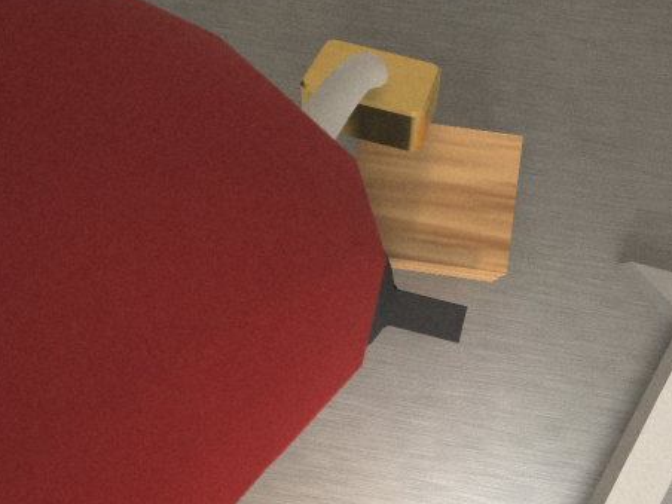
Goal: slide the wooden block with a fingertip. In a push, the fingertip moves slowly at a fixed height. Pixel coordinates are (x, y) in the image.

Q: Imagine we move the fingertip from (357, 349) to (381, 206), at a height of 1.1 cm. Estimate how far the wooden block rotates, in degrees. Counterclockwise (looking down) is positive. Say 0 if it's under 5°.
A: -24
